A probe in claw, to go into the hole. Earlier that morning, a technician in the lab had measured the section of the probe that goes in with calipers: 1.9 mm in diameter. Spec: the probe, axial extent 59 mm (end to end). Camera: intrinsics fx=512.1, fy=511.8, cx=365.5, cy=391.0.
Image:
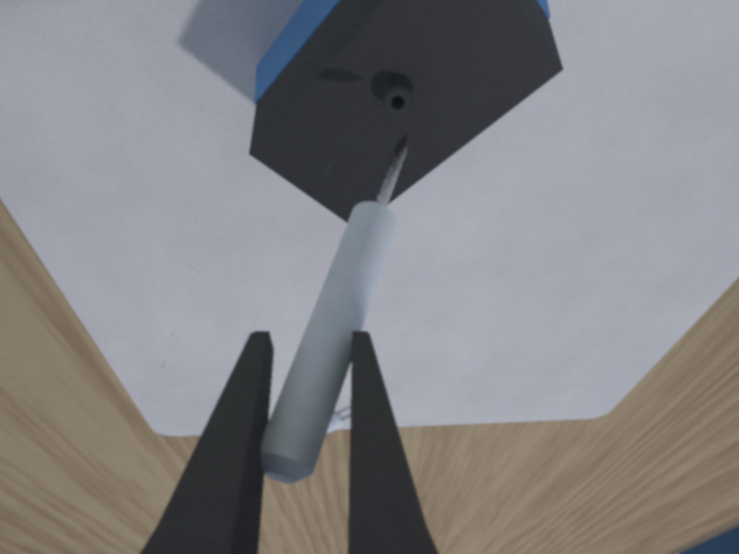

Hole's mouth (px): [397, 103]
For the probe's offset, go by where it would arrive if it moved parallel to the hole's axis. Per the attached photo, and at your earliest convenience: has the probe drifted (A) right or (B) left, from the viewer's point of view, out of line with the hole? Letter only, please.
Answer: A
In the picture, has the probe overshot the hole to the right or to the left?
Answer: It has overshot to the right.
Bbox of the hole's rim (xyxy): [391, 96, 404, 109]
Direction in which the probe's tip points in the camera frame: [0.28, -0.87, 0.41]
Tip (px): [406, 134]
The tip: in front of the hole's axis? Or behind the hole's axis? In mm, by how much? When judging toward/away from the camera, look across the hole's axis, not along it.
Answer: 0.1 mm behind
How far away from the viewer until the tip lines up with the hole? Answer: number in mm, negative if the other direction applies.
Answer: -0.1
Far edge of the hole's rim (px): [398, 109]
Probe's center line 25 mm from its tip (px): [362, 252]
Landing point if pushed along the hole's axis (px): [404, 103]
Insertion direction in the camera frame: [0.00, -0.89, 0.45]
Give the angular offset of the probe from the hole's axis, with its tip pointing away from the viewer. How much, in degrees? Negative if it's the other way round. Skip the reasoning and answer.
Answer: 0
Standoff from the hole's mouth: 8.0 mm
